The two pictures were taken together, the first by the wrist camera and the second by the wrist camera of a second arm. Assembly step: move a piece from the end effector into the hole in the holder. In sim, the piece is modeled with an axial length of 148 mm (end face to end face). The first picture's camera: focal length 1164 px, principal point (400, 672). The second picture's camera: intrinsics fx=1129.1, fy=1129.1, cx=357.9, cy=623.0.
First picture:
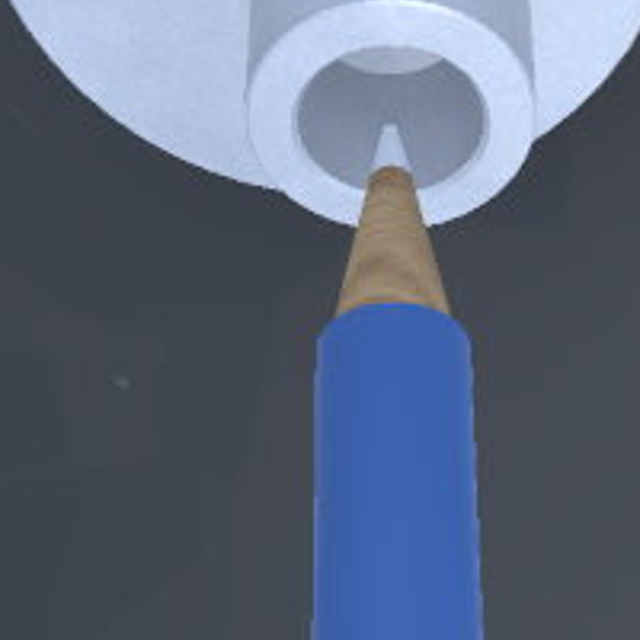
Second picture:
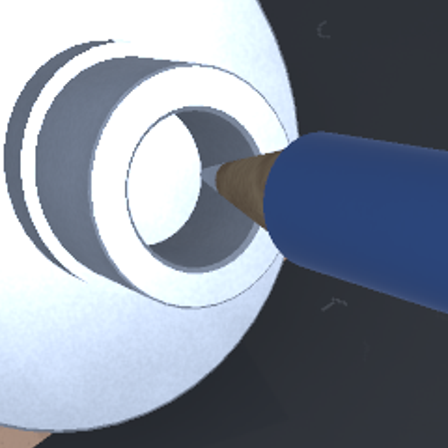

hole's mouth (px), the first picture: (390, 130)
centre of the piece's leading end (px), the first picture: (389, 129)
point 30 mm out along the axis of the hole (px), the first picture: (391, 343)
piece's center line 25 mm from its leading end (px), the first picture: (392, 309)
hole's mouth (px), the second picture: (199, 192)
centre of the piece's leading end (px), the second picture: (204, 174)
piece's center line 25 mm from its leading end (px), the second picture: (296, 196)
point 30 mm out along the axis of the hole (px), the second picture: (305, 223)
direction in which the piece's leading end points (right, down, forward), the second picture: [-0.57, -0.40, 0.72]
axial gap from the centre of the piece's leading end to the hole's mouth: 3 mm
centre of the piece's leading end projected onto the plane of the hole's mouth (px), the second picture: (196, 172)
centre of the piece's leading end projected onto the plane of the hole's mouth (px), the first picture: (389, 111)

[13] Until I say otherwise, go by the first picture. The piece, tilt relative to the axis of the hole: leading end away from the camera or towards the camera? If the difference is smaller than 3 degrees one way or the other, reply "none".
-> none

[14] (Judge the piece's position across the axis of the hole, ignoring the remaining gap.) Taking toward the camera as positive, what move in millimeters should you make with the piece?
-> -3 mm
